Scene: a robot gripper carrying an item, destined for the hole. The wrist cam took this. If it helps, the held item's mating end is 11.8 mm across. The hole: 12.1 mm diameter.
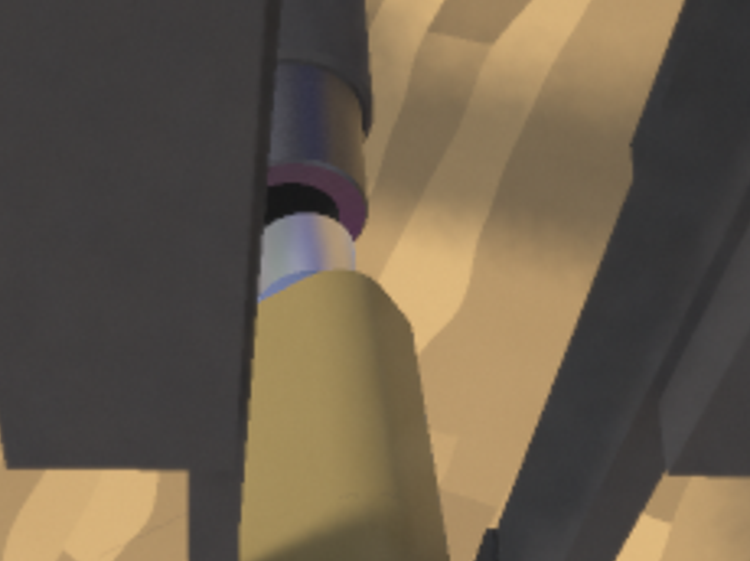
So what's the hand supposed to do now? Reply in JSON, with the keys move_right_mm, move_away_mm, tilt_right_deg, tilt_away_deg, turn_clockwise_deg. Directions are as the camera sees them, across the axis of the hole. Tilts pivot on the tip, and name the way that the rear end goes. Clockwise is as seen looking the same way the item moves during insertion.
{"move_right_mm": -1.4, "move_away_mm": 4.0, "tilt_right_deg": -3, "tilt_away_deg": 5, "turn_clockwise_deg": 0}
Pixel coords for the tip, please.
(301, 252)
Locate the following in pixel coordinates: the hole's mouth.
(287, 220)
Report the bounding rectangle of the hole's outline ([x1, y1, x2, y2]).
[235, 182, 339, 255]
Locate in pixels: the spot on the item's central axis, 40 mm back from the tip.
(335, 539)
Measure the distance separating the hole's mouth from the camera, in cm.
19.7 cm
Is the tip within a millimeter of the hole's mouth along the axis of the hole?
No
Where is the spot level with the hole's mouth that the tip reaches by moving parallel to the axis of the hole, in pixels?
(298, 195)
